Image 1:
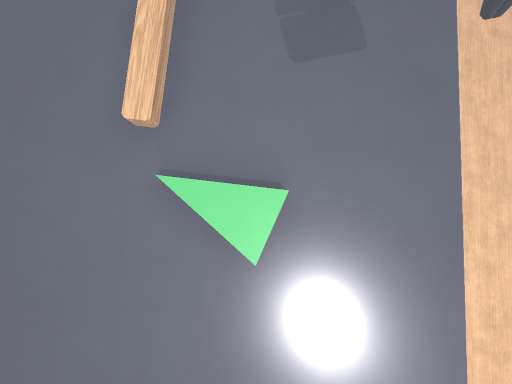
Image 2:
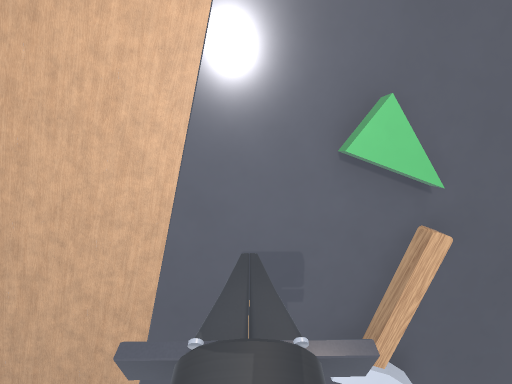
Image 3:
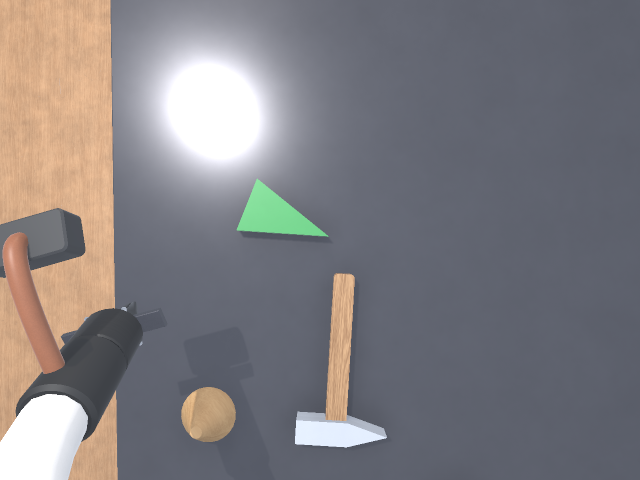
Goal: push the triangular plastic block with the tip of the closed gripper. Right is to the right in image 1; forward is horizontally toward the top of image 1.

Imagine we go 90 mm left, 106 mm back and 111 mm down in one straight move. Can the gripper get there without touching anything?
Yes
